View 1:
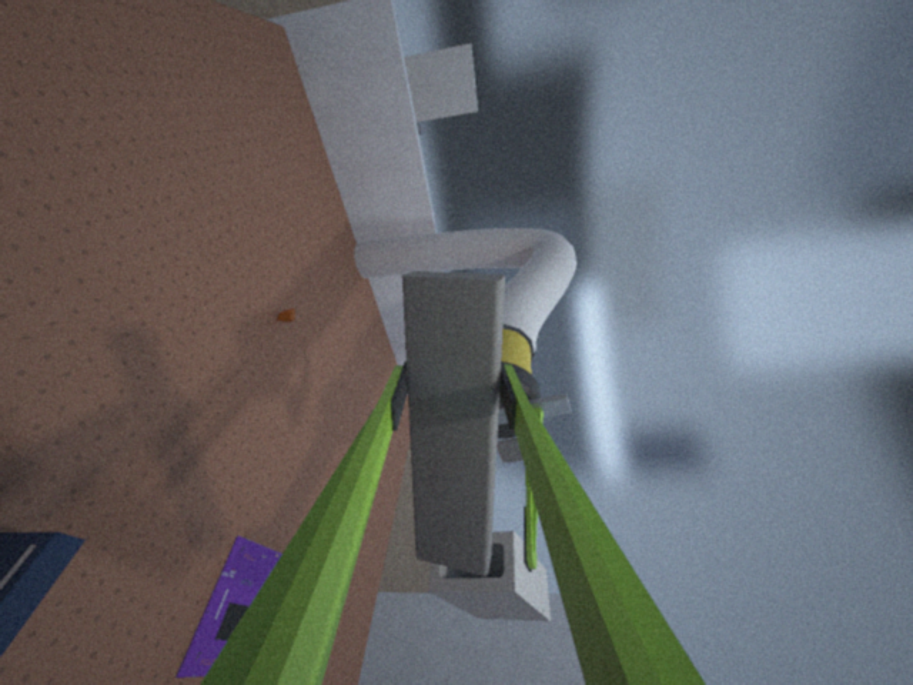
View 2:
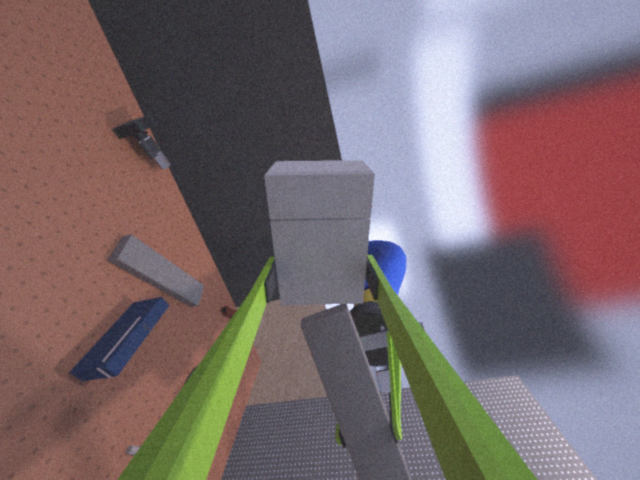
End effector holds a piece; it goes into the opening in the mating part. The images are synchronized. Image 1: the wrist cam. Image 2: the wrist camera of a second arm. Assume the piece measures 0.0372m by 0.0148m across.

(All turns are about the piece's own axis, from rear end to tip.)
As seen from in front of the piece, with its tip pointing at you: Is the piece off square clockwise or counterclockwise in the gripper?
counterclockwise

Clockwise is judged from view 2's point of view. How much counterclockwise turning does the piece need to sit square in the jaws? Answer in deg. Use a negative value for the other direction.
-15

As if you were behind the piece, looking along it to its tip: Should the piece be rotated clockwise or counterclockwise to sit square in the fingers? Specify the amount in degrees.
counterclockwise, 15 degrees

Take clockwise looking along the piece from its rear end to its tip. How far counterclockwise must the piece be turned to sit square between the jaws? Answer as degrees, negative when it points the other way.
15
